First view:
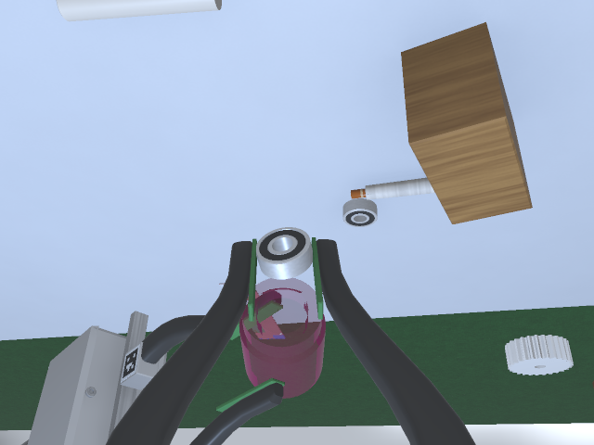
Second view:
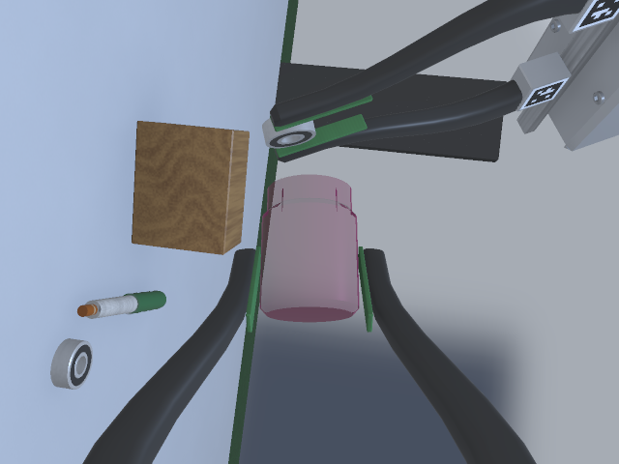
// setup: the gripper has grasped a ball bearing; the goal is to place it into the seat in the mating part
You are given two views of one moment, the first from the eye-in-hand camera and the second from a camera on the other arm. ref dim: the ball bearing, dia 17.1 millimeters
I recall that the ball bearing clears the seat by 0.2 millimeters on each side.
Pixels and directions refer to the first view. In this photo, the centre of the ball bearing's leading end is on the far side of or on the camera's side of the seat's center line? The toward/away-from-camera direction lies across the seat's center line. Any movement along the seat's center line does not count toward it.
Far side
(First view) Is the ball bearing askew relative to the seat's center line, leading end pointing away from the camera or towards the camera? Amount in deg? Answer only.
Towards, 12.8 degrees
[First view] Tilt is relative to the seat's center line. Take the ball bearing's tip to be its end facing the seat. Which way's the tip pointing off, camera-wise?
Toward the camera.
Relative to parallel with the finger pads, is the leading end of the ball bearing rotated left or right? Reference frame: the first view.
Right
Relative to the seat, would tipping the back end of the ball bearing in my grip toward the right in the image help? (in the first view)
Yes
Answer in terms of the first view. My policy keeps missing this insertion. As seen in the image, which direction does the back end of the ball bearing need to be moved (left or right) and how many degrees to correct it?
Right, 10.5 degrees
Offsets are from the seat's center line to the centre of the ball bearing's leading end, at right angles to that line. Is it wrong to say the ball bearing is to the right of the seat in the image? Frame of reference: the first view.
No
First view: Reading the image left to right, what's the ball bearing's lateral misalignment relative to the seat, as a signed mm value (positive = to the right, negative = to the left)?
+2.0 mm
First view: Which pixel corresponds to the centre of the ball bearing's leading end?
(286, 260)
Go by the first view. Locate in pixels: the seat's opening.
(281, 310)
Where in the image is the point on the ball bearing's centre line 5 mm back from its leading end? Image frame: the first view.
(283, 248)
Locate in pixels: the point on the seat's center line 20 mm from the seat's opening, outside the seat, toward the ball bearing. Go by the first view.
(280, 275)
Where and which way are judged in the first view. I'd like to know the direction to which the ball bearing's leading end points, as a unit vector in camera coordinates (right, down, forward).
[0.19, 0.78, 0.60]
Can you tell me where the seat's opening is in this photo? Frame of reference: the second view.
(309, 191)
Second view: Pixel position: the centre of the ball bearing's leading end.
(290, 139)
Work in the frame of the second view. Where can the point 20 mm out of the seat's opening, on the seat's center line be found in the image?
(309, 135)
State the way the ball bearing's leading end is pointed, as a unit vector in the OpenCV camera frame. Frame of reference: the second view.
[0.22, 0.97, -0.13]
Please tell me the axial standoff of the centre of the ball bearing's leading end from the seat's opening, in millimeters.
19.6 mm
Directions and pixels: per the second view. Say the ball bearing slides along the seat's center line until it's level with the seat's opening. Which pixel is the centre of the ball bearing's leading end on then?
(290, 193)
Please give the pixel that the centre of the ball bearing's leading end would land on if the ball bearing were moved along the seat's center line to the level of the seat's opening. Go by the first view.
(287, 294)
